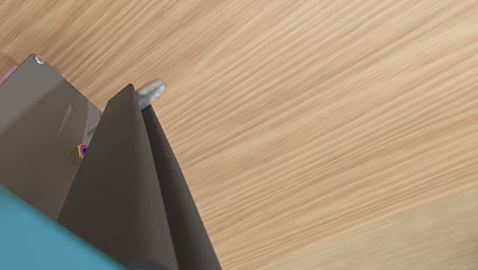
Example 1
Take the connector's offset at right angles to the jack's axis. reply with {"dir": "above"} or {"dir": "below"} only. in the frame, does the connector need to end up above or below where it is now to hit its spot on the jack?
{"dir": "below"}
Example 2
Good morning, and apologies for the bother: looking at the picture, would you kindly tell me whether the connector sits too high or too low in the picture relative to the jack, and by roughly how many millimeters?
Too high, by 5.4 mm
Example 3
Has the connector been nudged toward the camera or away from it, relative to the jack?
Away from it
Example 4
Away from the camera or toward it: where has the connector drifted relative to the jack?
Away from it
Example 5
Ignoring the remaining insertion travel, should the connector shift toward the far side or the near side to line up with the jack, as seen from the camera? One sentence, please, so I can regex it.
It should shift toward the near side.
